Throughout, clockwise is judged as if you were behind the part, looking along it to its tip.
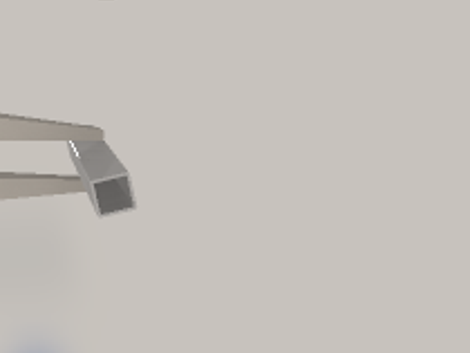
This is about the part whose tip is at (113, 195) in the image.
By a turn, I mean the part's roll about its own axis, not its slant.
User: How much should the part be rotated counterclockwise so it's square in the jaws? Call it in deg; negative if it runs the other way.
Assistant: 16.2
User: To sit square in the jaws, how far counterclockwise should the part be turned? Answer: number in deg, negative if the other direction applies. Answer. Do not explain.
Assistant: 16.2
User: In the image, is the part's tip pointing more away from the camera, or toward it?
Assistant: Toward
